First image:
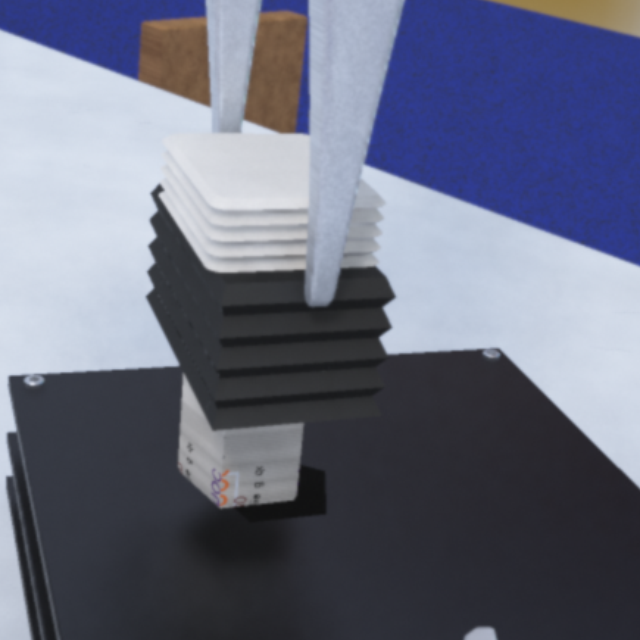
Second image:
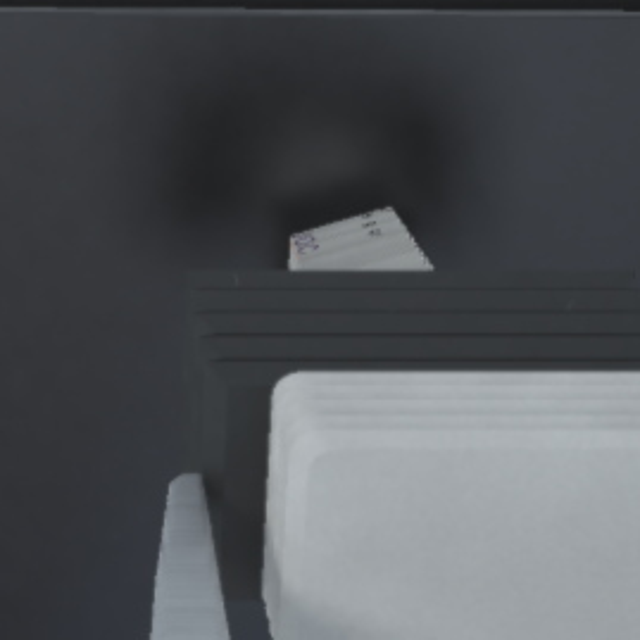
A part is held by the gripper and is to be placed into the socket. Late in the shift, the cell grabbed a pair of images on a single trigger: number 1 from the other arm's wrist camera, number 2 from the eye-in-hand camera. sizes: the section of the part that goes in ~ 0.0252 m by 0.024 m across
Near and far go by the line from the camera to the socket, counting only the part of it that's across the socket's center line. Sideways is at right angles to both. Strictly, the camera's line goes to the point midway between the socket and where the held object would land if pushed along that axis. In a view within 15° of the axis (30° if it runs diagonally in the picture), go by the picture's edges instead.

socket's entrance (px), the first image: [273, 487]
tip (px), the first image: [243, 476]
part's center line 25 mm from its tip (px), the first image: [252, 365]
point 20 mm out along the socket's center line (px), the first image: [282, 404]
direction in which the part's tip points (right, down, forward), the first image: [-0.10, 0.94, 0.34]
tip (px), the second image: [356, 279]
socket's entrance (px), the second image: [377, 307]
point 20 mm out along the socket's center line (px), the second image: [405, 374]
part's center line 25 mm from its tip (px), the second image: [396, 363]
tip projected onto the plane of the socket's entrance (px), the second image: [348, 258]
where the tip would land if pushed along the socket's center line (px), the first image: [240, 505]
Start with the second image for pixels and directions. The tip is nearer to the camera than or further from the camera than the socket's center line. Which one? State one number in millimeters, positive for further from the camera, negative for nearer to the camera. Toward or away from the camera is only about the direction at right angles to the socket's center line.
-10.0
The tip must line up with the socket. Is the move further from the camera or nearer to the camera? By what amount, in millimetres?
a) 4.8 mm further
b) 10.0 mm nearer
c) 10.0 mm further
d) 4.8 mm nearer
c
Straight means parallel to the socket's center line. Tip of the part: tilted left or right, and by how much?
Left by 2°
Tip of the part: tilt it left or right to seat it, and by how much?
Right by 2°
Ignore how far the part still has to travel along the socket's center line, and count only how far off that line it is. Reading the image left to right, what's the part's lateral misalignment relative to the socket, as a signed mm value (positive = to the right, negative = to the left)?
-1.3 mm
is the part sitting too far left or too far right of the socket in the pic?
too far left
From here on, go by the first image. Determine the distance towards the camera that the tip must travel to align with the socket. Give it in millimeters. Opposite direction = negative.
-7.8
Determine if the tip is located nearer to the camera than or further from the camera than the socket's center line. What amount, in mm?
nearer, 7.8 mm
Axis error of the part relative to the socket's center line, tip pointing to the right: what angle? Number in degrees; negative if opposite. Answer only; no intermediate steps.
+1
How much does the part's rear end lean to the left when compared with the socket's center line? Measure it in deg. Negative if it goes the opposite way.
+1
